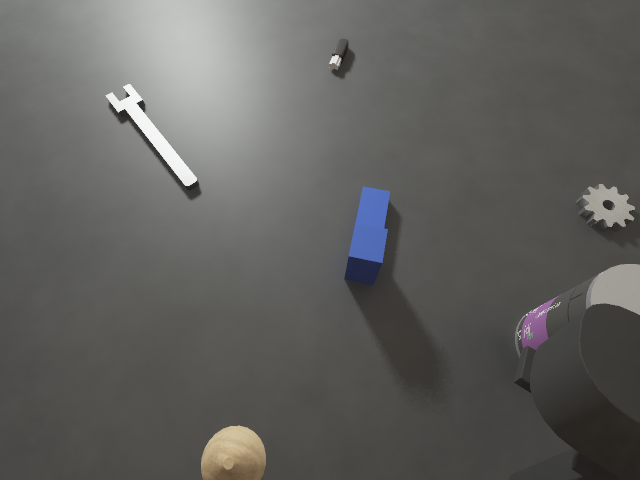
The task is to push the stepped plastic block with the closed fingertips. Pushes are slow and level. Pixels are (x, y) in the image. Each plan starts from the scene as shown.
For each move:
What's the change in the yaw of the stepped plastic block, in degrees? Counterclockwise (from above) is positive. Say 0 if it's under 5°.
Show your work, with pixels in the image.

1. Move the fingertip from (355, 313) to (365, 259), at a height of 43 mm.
Center of mass: (366, 242)
The line of the push goes through the center of mass.
That leaves almost no lever to turn it.
Answer: 0

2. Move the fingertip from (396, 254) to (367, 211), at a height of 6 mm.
Center of mass: (366, 242)
Looking along the push, its line passes 24 mm right of the center of mass.
Pushing on the right turns it counterclockwise.
Answer: 28

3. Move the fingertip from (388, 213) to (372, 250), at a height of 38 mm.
Center of mass: (366, 242)
Looking along the push, its line passes 9 mm left of the center of mass.
Pushing on the left turns it clockwise.
Answer: -21

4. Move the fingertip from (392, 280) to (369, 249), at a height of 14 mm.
Center of mass: (366, 242)
The line of the push goes through the center of mass.
The fingertip meets that side 45° from head-on, so it slides along it, and the force ends up left of the center of mass.
That turns it clockwise.
Answer: -21

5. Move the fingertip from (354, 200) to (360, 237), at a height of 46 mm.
Center of mass: (366, 242)
Looking along the push, its line passes 10 mm right of the center of mass.
Pushing on the right turns it counterclockwise.
Answer: 15

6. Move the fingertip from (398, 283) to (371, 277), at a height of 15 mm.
Center of mass: (366, 242)
Looking along the push, its line passes 33 mm left of the center of mass.
Pushing on the left turns it clockwise.
Answer: -13
